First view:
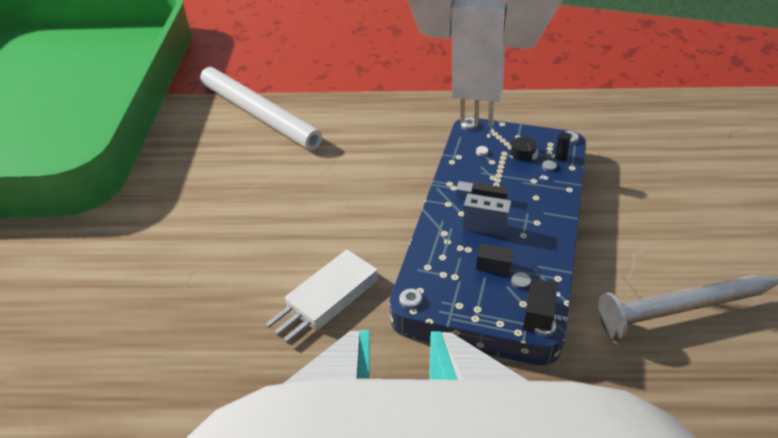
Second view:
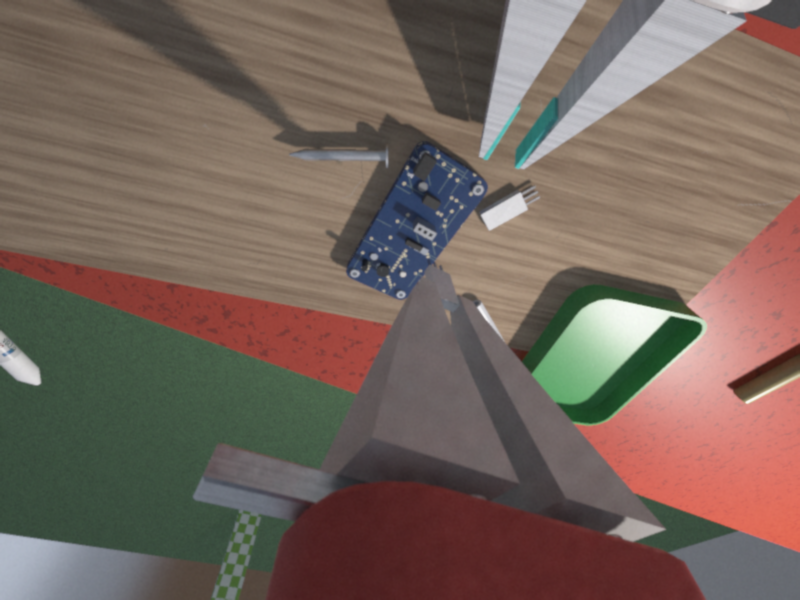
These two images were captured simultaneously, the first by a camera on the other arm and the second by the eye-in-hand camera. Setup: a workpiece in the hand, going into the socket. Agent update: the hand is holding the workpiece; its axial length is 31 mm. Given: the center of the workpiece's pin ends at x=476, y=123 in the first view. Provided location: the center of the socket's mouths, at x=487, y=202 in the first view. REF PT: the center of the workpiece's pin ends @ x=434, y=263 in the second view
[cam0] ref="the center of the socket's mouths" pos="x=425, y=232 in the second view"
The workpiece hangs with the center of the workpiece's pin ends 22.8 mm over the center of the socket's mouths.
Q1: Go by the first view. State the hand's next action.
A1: Swing the workpiece's rear end 2° to the right, pivoting on its tip. Move the workpiece 4.7 mm to the right and 3.7 mm toward the viewer. Then slide it straight in.
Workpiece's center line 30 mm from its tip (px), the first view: x=479, y=9
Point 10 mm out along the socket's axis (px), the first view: x=490, y=174
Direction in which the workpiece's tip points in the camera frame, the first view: [0.07, 0.74, 0.67]
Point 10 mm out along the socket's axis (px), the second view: x=426, y=241
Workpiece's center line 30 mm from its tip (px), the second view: x=445, y=302
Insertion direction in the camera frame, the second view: [-0.01, -0.60, 0.80]
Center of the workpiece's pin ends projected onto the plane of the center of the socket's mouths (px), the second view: x=429, y=241
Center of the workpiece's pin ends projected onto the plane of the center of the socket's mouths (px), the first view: x=470, y=192
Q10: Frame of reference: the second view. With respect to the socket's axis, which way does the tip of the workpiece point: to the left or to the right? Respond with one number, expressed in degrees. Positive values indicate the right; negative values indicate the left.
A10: -2
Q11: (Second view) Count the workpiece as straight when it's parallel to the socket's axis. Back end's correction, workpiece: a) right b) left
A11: b
